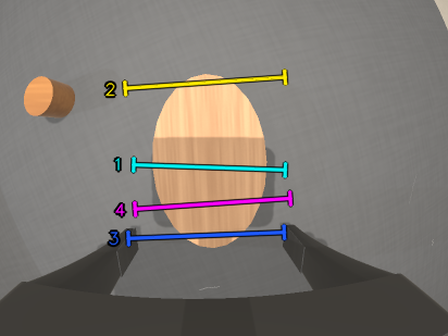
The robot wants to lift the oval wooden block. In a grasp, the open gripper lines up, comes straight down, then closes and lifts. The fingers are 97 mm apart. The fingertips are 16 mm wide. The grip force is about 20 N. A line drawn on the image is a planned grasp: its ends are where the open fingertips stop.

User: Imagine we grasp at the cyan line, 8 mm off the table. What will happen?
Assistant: It's held firmly, and lifts cleanly.
